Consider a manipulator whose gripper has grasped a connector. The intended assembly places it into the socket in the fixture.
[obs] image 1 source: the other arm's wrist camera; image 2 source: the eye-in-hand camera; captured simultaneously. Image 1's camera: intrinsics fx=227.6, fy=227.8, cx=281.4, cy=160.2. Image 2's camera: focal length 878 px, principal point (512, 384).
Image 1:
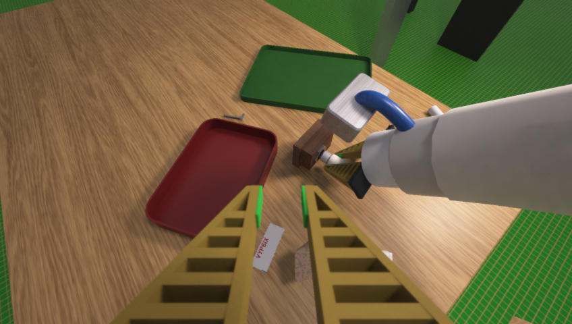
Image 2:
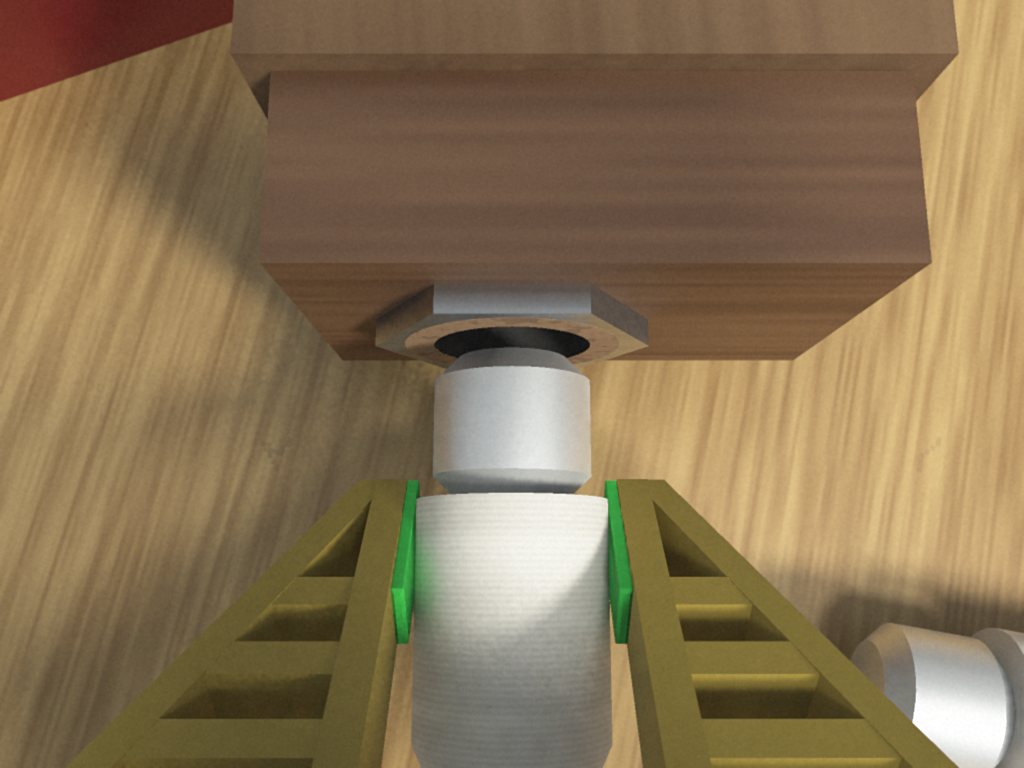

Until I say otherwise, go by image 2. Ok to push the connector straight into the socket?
Yes. It's lined up and straight, so push it straight in.
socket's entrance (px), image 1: (320, 154)
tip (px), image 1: (321, 154)
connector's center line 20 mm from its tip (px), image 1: (334, 162)
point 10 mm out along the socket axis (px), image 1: (327, 158)
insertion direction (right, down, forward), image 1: [-0.78, -0.52, 0.35]
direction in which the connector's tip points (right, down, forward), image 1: [-0.78, -0.52, 0.36]
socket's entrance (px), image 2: (512, 346)
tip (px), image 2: (512, 360)
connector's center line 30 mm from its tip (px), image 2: (511, 671)
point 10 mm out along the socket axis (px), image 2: (512, 444)
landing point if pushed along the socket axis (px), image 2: (512, 346)
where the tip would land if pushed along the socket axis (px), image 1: (320, 154)
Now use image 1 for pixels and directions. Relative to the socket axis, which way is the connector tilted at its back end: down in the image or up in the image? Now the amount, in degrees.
0°
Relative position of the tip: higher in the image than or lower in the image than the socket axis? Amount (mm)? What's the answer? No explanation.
0.0 mm
